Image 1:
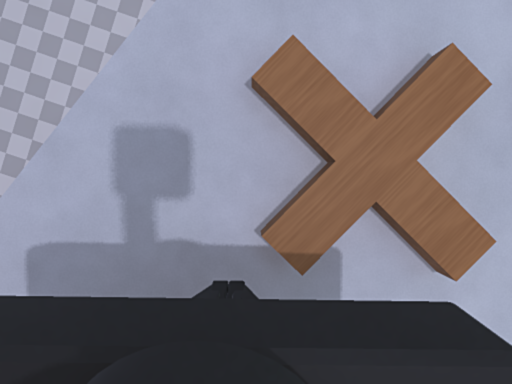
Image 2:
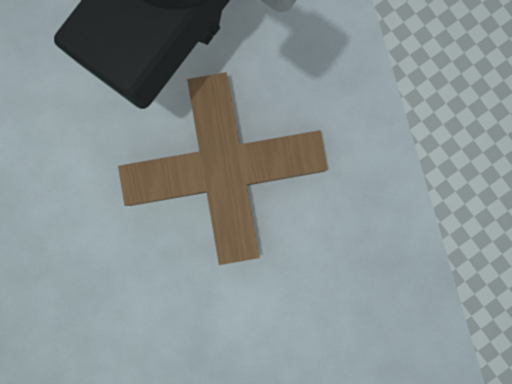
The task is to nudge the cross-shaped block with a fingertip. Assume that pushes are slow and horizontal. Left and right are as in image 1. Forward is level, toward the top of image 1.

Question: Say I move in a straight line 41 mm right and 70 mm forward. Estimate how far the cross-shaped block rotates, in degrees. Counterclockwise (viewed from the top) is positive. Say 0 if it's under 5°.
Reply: -22

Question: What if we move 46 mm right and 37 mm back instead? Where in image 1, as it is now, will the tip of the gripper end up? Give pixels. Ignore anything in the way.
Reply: (319, 362)
